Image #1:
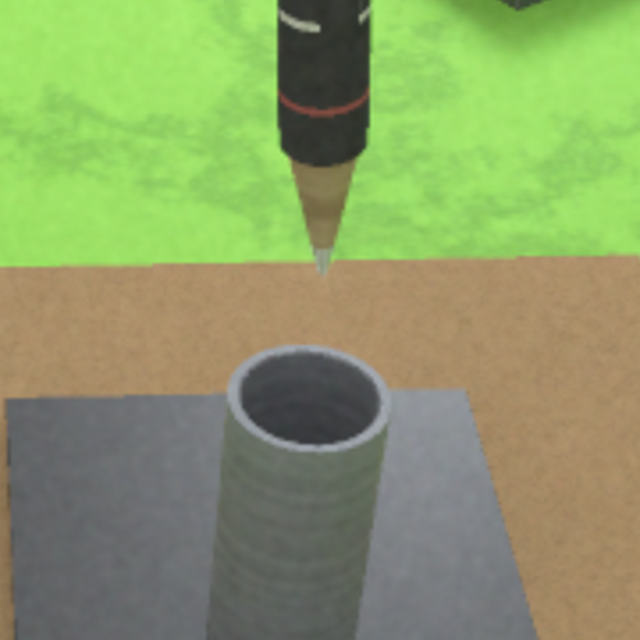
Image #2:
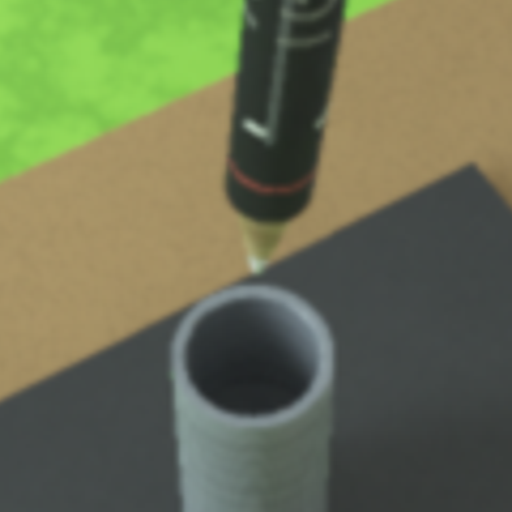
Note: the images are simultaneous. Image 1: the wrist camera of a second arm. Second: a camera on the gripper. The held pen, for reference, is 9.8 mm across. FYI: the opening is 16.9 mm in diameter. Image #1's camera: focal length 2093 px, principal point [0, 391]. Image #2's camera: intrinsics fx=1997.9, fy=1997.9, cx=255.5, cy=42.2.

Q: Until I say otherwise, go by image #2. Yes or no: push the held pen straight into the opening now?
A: No. Swing the held pen's back end 4° to the left and 4° further from the camera, pivoting on its leading end. Then guide it straight in.
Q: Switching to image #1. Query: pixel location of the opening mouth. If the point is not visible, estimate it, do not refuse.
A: [309, 396]
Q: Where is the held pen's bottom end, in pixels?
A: [322, 272]
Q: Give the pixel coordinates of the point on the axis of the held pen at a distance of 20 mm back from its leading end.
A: [323, 132]
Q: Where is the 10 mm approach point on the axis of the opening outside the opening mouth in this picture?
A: [316, 333]
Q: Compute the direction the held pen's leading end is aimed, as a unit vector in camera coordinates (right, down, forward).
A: [0.10, 0.73, 0.68]
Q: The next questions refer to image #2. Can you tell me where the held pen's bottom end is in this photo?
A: [257, 269]
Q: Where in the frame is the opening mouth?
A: [252, 354]
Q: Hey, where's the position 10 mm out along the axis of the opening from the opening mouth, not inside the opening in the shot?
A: [252, 312]
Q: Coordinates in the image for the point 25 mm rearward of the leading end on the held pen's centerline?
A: [273, 156]
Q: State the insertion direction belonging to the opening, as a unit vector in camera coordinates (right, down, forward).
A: [0.00, 0.63, 0.78]
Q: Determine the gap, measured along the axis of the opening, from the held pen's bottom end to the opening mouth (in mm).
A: 20 mm
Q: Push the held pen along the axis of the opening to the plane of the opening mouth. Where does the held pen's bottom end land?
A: [258, 354]
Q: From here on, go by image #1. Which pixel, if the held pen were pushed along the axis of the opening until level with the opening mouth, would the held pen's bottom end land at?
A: [307, 399]
